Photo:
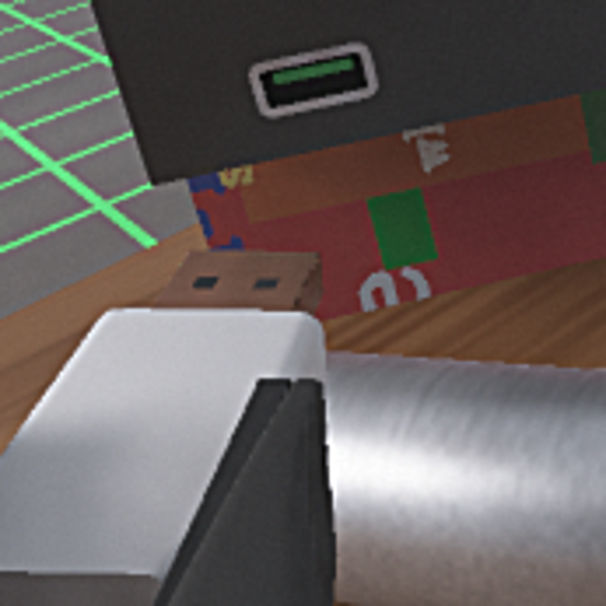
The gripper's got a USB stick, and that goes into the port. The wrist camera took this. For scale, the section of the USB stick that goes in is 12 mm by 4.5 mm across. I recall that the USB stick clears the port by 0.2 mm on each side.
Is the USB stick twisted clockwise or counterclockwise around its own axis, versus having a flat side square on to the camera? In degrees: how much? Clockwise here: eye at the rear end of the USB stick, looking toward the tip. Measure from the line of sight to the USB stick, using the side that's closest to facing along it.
Counterclockwise, 29°
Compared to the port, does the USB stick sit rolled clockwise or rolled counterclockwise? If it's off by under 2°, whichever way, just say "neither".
Clockwise
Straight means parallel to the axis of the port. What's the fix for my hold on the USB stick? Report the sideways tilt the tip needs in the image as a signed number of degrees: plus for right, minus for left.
-8°
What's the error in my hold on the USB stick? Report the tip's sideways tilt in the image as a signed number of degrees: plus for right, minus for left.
8°
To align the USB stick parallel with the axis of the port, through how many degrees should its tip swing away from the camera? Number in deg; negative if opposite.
4
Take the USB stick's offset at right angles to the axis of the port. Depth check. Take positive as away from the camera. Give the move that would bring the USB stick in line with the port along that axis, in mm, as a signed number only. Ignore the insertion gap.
-3.0
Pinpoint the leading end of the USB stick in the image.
(257, 271)
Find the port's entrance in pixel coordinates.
(314, 80)
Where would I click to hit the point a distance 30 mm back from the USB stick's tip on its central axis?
(132, 500)
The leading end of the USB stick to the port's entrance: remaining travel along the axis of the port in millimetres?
42.1 mm
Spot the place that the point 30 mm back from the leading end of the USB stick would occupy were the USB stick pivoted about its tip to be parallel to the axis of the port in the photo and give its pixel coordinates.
(198, 491)
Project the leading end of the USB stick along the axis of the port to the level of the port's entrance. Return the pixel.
(302, 100)
